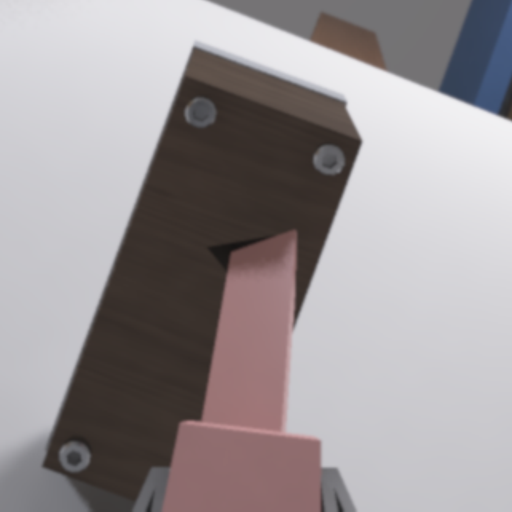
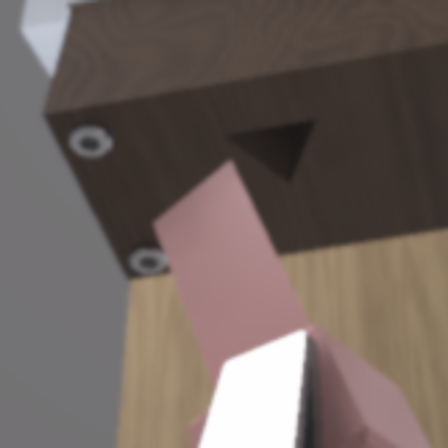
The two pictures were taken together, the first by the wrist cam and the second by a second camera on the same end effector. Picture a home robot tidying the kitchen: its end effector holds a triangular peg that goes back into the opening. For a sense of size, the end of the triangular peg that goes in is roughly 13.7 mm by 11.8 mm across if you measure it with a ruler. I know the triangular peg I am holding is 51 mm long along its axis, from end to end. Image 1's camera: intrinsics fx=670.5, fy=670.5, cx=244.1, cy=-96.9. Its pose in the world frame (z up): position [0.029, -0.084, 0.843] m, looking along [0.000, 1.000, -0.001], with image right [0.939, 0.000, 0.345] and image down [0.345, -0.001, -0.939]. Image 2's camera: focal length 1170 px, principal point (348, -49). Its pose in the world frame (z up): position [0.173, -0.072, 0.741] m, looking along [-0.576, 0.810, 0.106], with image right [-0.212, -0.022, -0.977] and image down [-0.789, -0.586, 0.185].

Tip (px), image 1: (274, 255)
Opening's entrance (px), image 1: (244, 261)
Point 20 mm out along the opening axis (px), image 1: (244, 323)
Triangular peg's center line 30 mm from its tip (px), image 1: (255, 431)
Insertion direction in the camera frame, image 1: [0.00, 0.00, 1.00]
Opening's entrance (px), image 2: (276, 146)
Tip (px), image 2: (208, 204)
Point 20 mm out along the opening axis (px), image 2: (272, 254)
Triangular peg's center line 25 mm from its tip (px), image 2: (266, 337)
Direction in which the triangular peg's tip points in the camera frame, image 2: [-0.38, -0.48, 0.79]
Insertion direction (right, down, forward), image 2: [-0.02, -0.59, 0.81]
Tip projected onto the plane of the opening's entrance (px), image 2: (214, 144)
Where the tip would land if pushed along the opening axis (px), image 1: (271, 224)
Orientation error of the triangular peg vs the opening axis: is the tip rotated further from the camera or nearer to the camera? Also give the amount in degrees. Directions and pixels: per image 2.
Further, 6.9°
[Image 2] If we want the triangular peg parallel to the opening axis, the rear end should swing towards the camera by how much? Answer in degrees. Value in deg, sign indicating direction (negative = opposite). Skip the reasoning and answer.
-6.9
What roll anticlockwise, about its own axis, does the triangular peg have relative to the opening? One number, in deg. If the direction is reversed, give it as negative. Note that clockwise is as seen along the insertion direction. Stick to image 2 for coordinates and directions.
+20.2
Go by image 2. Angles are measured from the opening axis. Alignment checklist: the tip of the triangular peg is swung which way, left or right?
left
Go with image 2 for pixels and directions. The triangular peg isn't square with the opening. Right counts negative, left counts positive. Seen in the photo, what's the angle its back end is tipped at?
-20.3°
